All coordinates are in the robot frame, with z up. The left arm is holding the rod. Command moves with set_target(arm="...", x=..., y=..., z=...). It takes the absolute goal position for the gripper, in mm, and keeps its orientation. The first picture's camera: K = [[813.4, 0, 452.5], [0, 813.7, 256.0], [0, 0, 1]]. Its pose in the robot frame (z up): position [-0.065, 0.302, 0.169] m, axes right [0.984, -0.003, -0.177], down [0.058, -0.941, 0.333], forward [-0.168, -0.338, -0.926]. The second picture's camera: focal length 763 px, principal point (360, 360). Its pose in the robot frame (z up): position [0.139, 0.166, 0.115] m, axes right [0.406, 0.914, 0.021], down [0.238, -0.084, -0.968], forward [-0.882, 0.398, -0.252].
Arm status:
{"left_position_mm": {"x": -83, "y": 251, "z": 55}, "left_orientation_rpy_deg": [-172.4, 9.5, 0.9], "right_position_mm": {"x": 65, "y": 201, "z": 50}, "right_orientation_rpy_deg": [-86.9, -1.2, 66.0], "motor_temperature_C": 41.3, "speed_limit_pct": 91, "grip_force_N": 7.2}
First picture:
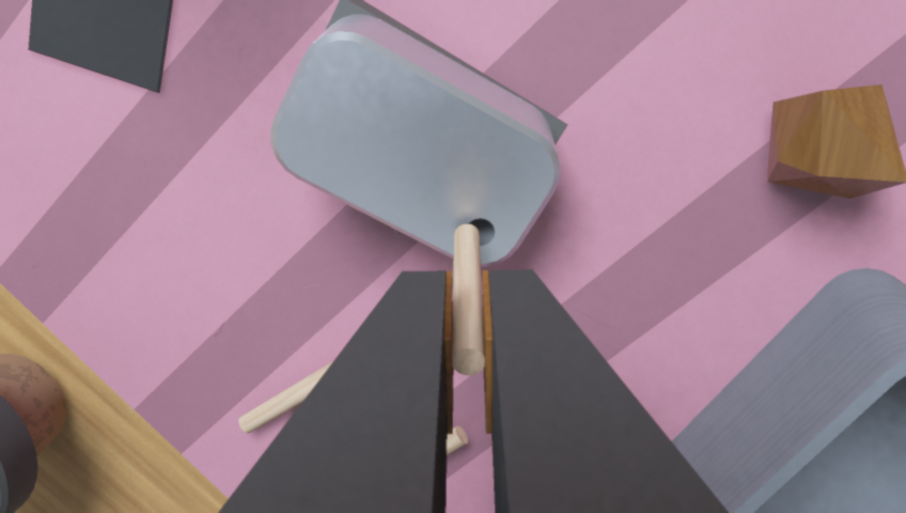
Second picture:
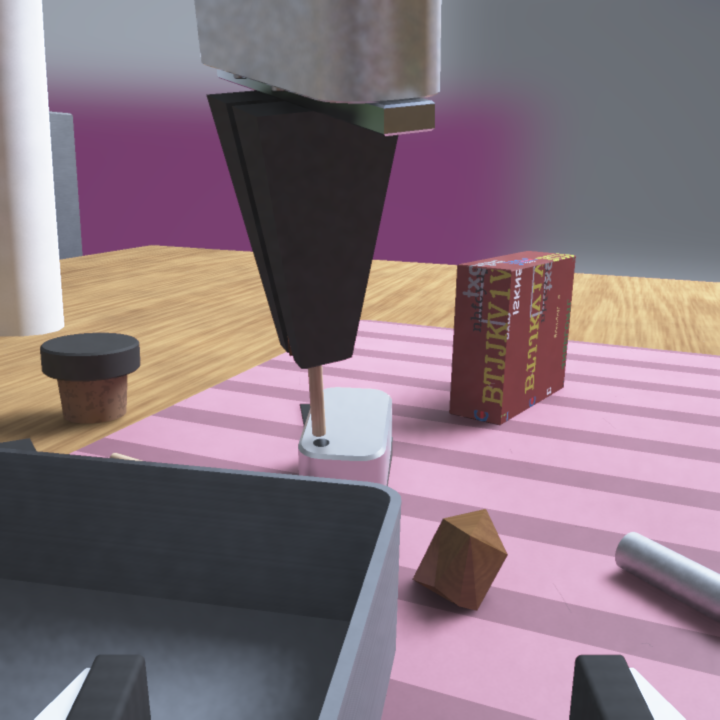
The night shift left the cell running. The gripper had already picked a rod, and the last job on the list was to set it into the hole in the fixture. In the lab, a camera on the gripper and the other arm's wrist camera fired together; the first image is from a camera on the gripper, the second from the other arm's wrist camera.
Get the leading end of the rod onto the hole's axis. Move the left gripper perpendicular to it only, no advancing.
set_target(arm="left", x=-81, y=251, z=55)
